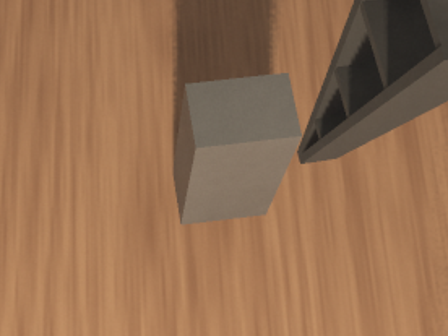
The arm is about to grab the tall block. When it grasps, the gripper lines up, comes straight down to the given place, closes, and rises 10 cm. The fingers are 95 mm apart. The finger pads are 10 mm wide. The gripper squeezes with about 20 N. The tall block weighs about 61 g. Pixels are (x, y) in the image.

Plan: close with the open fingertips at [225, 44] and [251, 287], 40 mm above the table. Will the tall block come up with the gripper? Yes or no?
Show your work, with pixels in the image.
Way in: clear.
The fingers overlap it by 46 mm from their tips.
Width at the pads: 23 mm
Once gripped, the pads press on it head-on.
Weight: about 61 g
Center of mass: [229, 155], 3 mm horizontally from the middle of where it's gripped
The pads can hold that.
Answer: Yes
